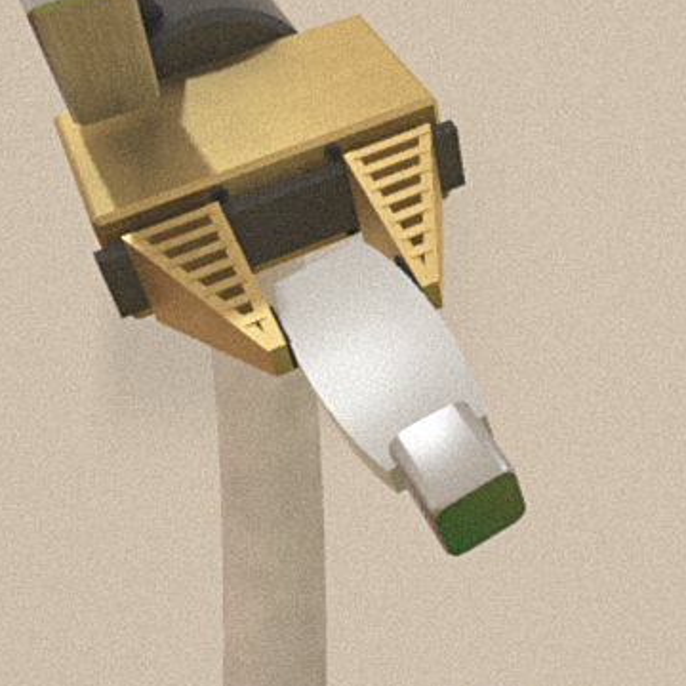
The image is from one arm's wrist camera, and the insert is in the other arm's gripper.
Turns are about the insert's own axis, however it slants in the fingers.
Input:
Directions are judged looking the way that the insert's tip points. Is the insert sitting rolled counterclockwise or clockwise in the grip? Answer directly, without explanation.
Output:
clockwise
